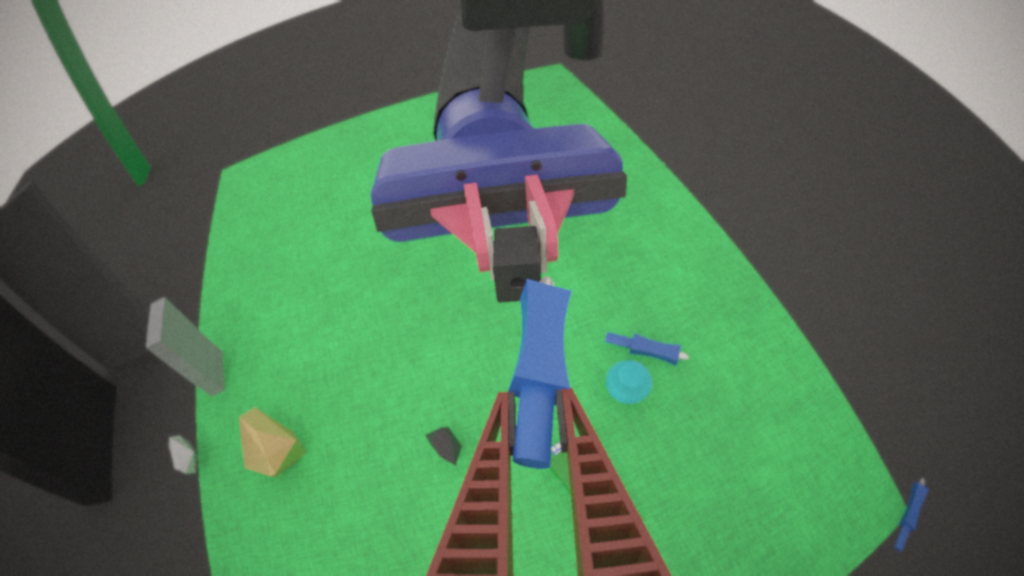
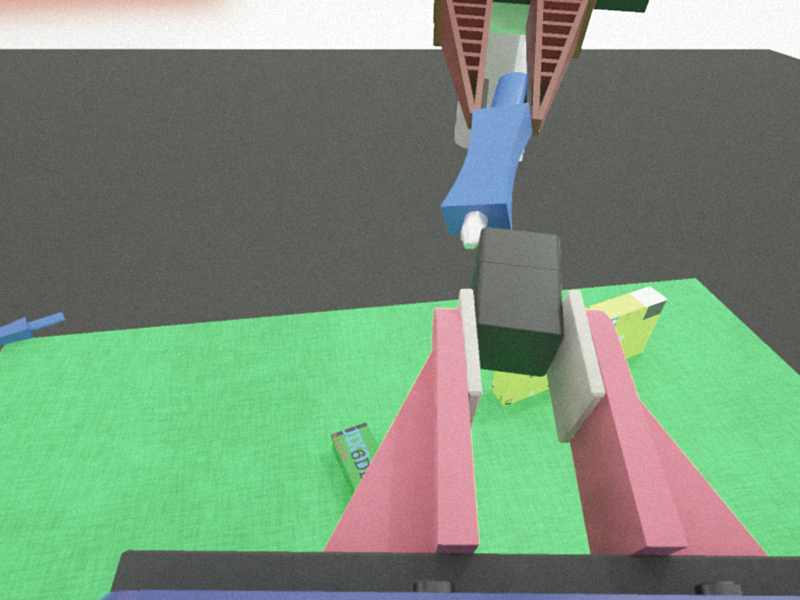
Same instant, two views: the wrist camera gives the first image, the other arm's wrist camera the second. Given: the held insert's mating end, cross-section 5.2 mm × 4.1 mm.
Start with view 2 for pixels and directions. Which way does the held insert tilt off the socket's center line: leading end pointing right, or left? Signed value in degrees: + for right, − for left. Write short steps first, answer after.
Leading end at [469, 246]
50 mm back along its center line: [504, 115]
If it were straight, that would be at [482, 112]
The difference has a component of 21.9 px right
At about 3.71 px/mm, that's 21.9 / 3.71 = 5.9 mm
Its tail end leans asin(5.9 / 50) = 7° that way, so its leading end points left
Answer: -7

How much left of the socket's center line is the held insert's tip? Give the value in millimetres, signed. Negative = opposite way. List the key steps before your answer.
Leading end at [469, 246], socket at [513, 257]
Gap along the axis ≈ 0.3 mm
Pushed straight in, it lands at [469, 247]
Its miss has a component of 44.9 px left
Scale that way ≈ 4.7 px/mm
Offset = 44.9 / 4.7 = 9.6 mm
Answer: 9.6

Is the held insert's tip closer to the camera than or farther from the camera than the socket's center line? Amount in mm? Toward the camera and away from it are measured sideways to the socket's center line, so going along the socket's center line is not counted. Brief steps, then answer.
View 2: leading end at [469, 246], socket at [513, 257]
View 1: leading end at [546, 278], socket at [518, 283]
Let g be the gap along the axis, d the offset away from view 2's camera, and s the offset to the right in view 2
s ≈ -9.6 mm
In view 2 it looks 2.3 mm out along the axis: 0.74 g - 0.67 d - 0.04 s = 2.3
In view 1 it looks -1.3 mm out along the axis: 0.63 g + 0.78 d - 0.05 s = -1.3
Solving: g = 0.3 mm, d = -2.5 mm
Answer: Closer, 2.5 mm

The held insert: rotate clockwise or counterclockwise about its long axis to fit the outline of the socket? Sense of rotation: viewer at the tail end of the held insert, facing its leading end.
Counterclockwise

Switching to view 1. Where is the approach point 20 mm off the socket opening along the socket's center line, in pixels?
[519, 324]

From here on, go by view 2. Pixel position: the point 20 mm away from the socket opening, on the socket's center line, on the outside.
[515, 194]

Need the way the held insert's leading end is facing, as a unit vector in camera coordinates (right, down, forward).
[-0.26, 0.78, -0.57]

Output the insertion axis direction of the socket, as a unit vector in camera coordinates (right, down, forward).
[-0.15, 0.80, -0.58]

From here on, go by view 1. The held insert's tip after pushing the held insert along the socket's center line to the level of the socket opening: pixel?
[546, 278]

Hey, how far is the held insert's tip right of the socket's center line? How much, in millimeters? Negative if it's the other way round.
9.8

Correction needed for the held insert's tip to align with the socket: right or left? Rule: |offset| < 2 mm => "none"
Left
